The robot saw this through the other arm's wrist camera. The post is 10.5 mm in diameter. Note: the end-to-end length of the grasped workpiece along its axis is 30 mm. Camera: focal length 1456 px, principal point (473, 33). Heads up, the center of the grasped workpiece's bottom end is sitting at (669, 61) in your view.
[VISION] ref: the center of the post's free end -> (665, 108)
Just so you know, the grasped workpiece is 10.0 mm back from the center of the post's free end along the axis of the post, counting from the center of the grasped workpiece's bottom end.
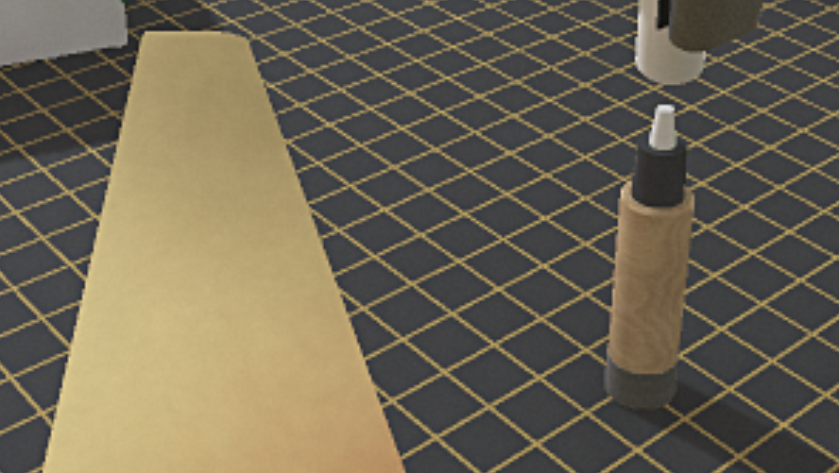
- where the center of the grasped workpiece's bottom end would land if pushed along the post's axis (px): (665, 107)

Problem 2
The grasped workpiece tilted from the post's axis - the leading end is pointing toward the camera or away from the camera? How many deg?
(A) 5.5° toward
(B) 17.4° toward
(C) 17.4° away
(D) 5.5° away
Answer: C

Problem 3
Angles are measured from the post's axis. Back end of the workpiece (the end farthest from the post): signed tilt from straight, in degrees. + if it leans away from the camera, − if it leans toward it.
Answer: -17.4°
